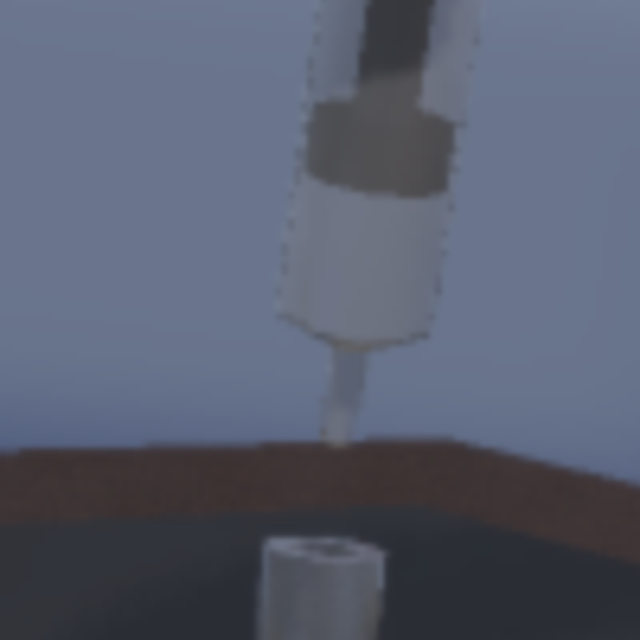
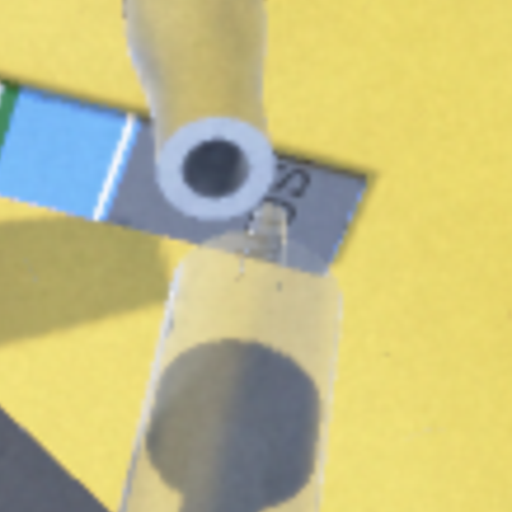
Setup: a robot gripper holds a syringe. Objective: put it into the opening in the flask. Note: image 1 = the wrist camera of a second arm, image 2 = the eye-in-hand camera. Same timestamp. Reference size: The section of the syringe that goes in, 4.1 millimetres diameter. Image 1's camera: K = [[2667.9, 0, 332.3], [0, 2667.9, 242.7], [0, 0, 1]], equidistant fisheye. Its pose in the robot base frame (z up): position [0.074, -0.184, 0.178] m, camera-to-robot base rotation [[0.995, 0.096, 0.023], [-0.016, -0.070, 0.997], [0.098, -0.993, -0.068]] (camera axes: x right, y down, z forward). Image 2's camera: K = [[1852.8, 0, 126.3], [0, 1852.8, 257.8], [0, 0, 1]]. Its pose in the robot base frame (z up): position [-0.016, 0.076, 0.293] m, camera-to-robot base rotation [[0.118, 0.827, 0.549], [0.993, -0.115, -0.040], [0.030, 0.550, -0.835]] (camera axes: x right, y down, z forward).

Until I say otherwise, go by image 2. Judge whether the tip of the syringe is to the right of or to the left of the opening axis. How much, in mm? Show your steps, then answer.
Leading end at x=270, y=218, opening at x=215, y=169
Gap along the axis ≈ 10.2 mm
Pushed straight in, it lands at x=261, y=165
Its miss has a component of 45.7 px to the right
Scale that way ≈ 9.74 px/mm
Offset = 45.7 / 9.74 = 4.7 mm
So: 4.7 mm right

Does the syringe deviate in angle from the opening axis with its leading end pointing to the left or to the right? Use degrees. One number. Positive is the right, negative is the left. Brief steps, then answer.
Leading end at x=270, y=218
30 mm back along its center line: x=235, y=420
If it were straight, that would be at x=304, y=406
The difference has a component of 70.2 px to the left
At about 11.76 px/mm, that's 70.2 / 11.76 = 6.0 mm
Its rear end leans asin(6.0 / 30) = 12° that way, so its leading end points to the right
So: +12
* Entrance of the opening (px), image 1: x=325, y=548
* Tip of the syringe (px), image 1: x=336, y=441
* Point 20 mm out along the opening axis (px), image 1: x=344, y=350
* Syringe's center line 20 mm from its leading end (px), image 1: x=364, y=252
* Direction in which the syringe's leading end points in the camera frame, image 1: [-0.14, 0.96, 0.26]
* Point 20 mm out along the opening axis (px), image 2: x=230, y=277
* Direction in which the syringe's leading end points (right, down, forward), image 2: [0.16, -0.59, 0.79]
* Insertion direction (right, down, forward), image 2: [-0.03, -0.55, 0.83]
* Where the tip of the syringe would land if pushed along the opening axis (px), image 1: x=326, y=540

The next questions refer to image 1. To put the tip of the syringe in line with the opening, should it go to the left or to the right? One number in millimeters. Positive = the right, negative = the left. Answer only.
-0.1
